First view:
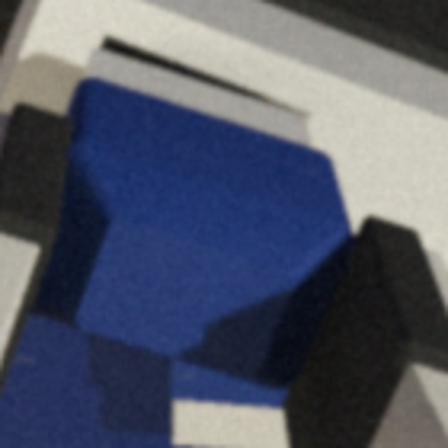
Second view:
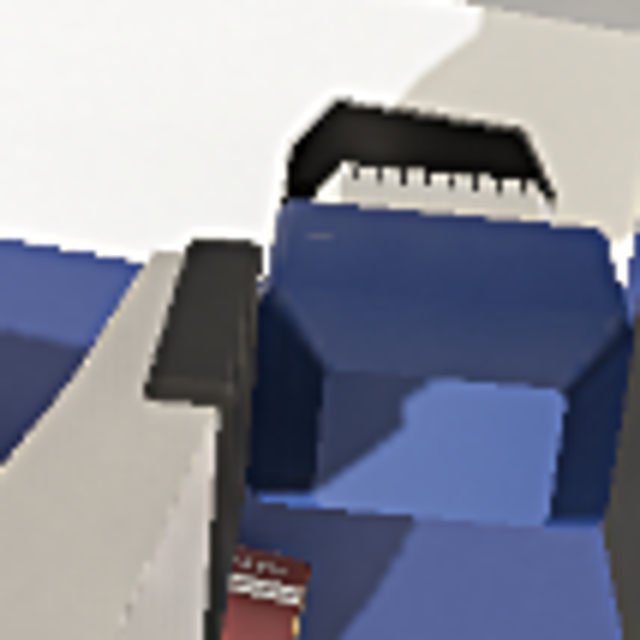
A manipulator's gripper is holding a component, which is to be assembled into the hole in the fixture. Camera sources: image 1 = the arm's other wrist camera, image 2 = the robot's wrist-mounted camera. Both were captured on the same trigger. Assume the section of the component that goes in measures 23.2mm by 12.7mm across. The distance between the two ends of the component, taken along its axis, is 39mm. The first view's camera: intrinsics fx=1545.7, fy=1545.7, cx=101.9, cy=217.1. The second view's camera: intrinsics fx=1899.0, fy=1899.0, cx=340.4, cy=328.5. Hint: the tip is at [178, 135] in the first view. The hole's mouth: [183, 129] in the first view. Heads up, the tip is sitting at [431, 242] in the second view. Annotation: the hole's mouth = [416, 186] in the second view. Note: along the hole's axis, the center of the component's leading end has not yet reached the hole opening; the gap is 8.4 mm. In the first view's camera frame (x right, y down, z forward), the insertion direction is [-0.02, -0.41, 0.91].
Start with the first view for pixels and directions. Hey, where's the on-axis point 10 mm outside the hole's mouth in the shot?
[190, 164]

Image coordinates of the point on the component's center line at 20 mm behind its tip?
[181, 209]

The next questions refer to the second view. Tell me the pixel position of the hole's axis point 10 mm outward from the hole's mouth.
[410, 223]

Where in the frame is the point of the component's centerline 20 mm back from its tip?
[434, 334]

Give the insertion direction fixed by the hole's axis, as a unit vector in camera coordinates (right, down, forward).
[0.09, -0.38, 0.92]

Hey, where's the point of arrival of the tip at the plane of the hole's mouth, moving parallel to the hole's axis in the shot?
[435, 210]

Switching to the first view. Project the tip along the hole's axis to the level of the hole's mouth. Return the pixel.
[173, 107]

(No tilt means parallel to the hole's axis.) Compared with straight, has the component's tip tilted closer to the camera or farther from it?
Farther from the camera.

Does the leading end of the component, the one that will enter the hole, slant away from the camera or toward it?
away

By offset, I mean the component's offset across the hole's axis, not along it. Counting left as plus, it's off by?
0.6 mm

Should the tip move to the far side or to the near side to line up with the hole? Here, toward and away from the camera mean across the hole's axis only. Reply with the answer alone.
Far side

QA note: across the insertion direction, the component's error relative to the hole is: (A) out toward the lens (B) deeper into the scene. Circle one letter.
A

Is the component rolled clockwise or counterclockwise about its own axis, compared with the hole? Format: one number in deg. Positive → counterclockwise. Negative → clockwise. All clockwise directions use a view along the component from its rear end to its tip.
4

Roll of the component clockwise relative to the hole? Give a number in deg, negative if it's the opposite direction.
-4

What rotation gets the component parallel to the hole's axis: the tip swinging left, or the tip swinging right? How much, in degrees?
3° left

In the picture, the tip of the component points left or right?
right

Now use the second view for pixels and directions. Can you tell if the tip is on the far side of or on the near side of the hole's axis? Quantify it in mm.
2.0 mm to the far side

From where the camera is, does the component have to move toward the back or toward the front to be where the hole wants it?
front
